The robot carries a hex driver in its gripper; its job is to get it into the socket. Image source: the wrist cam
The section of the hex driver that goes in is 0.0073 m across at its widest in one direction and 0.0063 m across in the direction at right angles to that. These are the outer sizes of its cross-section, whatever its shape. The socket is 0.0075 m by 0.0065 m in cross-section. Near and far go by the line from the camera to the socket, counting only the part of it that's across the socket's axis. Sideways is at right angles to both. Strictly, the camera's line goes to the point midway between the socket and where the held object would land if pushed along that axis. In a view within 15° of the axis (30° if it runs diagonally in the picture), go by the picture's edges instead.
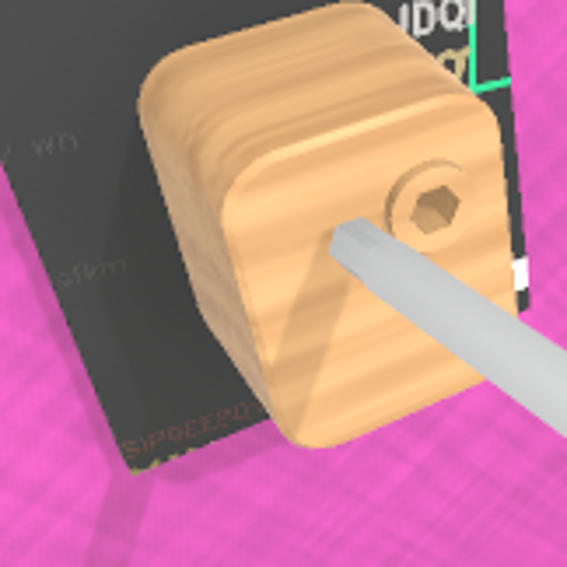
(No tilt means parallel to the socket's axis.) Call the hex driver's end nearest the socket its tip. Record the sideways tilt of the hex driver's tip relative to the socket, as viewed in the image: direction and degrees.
Left, 8°
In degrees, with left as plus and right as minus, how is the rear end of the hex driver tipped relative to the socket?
-8°
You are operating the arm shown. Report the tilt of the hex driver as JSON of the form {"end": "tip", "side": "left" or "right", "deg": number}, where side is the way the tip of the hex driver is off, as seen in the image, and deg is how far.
{"end": "tip", "side": "left", "deg": 8}
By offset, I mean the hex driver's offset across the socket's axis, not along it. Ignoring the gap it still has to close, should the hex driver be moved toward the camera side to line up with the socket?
No
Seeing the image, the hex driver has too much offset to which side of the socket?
The left
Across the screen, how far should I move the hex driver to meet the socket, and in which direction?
11 mm to the right
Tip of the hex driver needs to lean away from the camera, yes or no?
No
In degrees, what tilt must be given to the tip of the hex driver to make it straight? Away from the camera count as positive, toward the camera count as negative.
-9°
